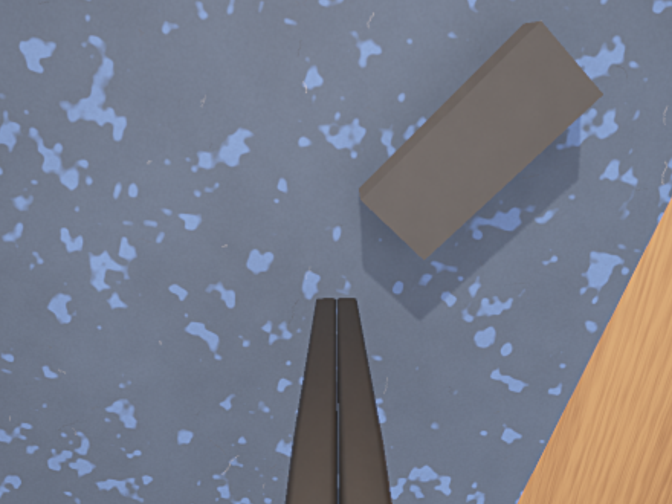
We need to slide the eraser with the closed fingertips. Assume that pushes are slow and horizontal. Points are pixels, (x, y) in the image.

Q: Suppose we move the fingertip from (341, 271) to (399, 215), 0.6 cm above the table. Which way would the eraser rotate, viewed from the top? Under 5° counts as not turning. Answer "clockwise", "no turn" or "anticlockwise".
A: no turn
